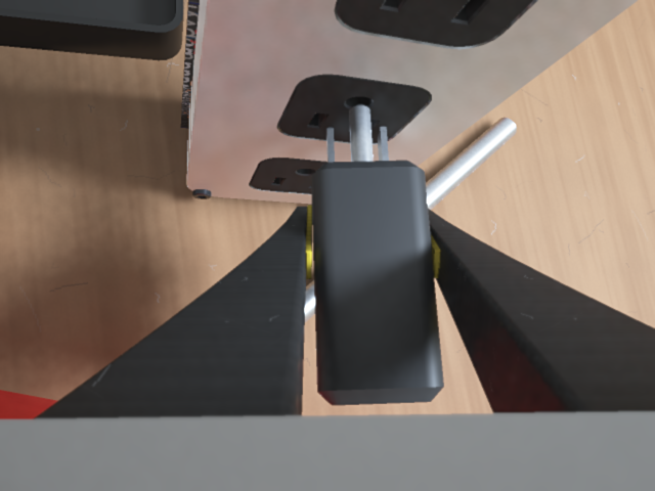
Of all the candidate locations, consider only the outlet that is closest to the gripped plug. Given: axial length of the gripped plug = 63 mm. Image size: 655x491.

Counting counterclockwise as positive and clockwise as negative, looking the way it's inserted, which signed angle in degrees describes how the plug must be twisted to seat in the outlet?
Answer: -15°
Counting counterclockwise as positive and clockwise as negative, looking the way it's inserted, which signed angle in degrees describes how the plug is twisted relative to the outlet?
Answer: 15°
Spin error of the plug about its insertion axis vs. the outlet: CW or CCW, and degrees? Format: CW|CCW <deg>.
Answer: CCW 15
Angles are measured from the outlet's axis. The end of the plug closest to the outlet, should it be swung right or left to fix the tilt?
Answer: It should be swung right.
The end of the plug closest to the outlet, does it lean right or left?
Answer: It leans left.
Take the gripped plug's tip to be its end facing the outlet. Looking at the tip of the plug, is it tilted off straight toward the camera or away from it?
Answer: Away
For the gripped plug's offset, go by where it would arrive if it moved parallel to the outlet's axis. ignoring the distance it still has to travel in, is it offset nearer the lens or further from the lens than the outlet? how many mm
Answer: further from the lens, 2.5 mm
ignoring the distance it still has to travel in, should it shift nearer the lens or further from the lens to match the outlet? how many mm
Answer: nearer the lens, 2.5 mm
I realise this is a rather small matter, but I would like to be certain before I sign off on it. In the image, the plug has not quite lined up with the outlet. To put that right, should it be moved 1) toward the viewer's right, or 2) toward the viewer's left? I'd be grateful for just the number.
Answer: 2
